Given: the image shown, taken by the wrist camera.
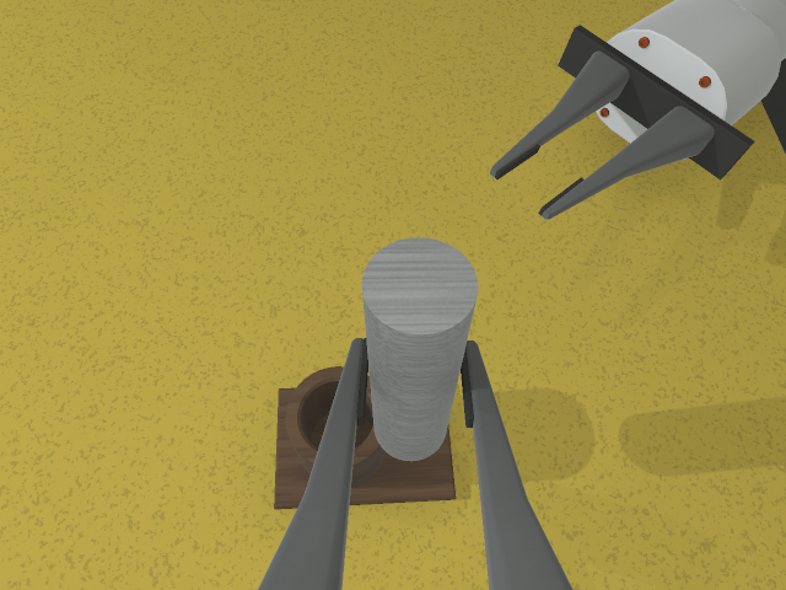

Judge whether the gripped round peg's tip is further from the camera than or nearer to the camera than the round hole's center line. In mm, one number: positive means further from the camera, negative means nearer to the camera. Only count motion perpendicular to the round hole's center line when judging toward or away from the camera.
-6.2
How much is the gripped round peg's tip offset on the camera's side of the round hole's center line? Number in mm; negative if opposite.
6.2
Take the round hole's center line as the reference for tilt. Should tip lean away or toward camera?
away
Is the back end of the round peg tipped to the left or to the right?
left
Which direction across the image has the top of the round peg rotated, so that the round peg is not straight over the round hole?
Left
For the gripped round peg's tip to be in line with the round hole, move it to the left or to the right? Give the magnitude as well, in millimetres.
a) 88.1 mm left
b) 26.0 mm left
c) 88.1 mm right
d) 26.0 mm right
b
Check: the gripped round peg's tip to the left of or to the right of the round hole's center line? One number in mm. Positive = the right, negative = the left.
26.0
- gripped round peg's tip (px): x=410, y=424
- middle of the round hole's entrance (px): x=337, y=415
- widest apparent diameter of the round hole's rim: 75 px
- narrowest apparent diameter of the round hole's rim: 71 px
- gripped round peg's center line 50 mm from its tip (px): x=414, y=361
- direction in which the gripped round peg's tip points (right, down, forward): [0.00, 0.54, 0.84]
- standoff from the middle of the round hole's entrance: 8.3 mm
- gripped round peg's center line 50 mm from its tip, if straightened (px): x=420, y=376
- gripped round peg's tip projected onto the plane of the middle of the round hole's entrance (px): x=409, y=430
